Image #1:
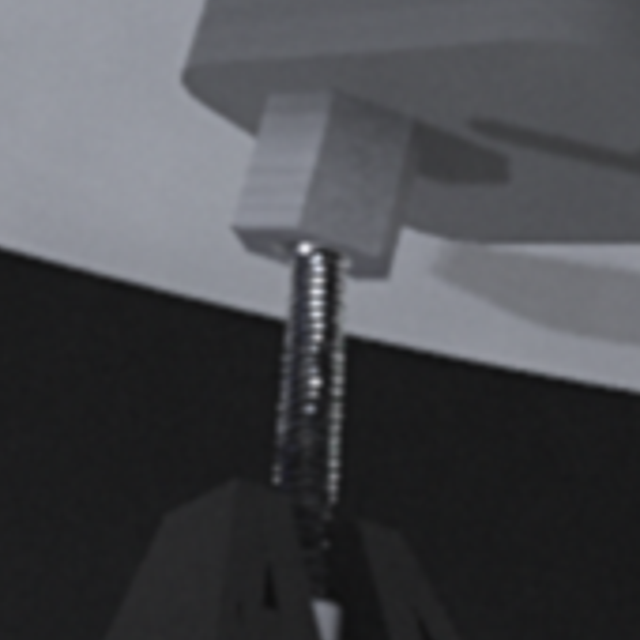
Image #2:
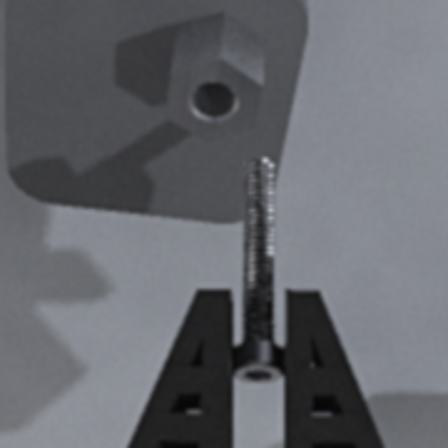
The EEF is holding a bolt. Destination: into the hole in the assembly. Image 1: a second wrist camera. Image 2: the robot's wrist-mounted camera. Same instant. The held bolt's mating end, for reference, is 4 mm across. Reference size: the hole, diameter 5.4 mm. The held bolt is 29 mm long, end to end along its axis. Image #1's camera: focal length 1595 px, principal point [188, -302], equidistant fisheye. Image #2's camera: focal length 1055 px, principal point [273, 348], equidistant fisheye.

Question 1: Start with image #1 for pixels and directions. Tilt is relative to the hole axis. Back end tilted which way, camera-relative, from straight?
Toward the camera.
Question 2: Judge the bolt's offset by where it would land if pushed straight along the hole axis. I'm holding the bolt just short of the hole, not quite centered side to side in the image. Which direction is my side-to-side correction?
Leftward.
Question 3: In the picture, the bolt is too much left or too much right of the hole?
Too much right
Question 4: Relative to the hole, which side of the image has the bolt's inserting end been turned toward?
Left
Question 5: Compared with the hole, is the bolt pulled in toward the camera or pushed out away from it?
Pulled in
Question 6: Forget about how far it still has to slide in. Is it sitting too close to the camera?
Yes
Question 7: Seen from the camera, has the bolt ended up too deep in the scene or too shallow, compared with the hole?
Too shallow
